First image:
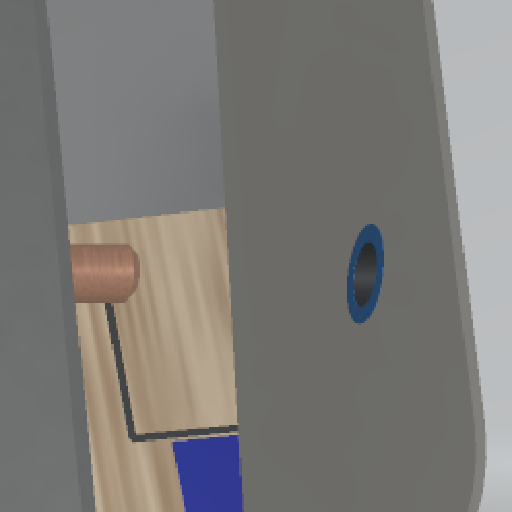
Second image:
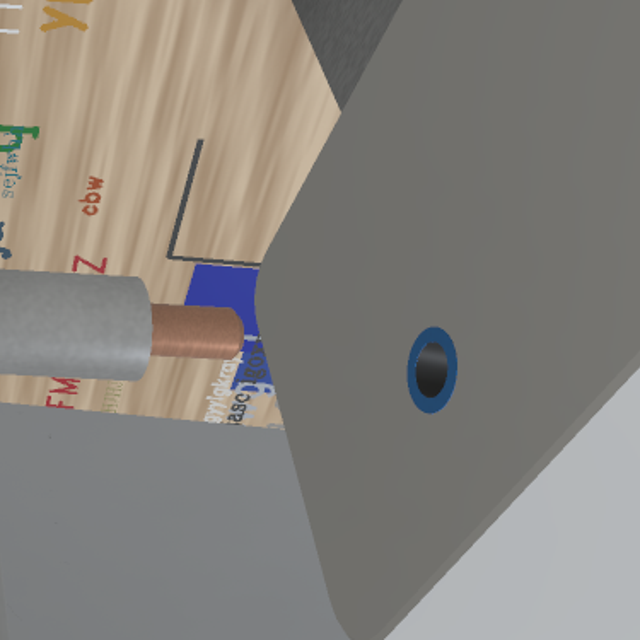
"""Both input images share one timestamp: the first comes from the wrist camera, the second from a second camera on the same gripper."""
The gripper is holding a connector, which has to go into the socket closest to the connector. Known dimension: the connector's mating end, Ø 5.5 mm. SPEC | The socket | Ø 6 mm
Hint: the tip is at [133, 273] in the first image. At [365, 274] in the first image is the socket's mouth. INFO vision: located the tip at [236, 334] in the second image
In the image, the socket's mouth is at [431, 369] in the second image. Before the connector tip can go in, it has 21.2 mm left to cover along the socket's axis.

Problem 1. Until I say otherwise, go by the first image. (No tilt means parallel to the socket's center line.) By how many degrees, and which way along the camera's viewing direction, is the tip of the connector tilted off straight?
7.2° away from the camera

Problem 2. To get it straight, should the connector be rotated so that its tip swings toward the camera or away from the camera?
Toward the camera

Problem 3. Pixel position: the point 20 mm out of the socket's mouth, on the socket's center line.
[146, 273]

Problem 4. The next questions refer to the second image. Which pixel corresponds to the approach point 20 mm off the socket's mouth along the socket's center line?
[247, 336]

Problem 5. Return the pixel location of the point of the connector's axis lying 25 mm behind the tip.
[4, 321]

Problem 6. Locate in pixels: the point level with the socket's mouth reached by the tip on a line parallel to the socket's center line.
[431, 369]

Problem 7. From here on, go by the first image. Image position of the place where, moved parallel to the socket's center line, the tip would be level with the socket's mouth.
[364, 274]

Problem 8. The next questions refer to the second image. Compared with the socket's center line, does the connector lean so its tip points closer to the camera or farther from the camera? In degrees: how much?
Farther, 1.4 degrees
